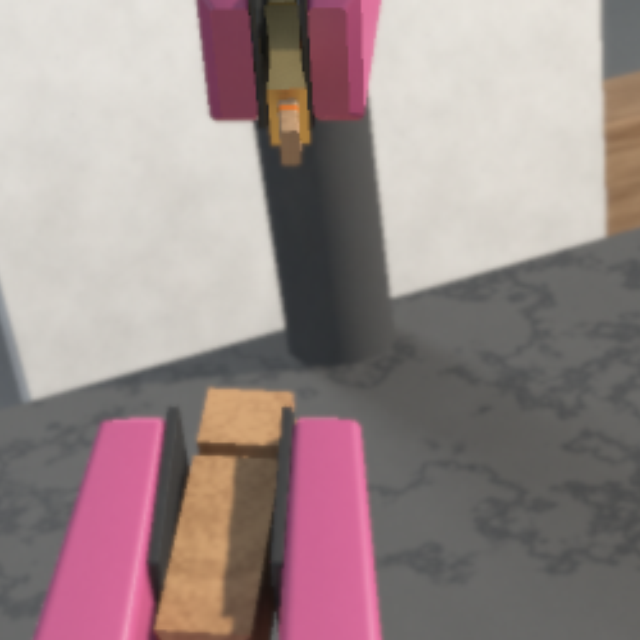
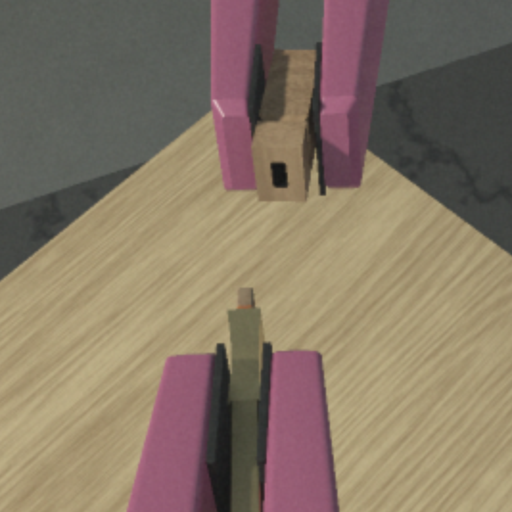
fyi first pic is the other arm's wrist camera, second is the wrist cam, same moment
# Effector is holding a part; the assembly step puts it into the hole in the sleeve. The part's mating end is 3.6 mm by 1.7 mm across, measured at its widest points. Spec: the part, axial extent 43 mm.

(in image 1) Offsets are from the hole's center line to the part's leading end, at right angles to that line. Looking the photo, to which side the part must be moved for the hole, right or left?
Right

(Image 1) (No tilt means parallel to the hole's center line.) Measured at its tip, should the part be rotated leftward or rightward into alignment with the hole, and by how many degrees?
Leftward, 9°

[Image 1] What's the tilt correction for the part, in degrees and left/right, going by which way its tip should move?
9° left

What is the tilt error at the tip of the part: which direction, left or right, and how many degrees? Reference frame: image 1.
Right, 9°

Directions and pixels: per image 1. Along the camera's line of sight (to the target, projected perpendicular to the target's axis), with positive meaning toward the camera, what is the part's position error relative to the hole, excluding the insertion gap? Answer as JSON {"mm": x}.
{"mm": 4.7}

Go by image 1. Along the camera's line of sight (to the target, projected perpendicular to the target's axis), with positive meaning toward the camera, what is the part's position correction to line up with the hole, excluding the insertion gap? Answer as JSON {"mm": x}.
{"mm": -4.7}

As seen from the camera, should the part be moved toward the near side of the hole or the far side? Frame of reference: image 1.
far
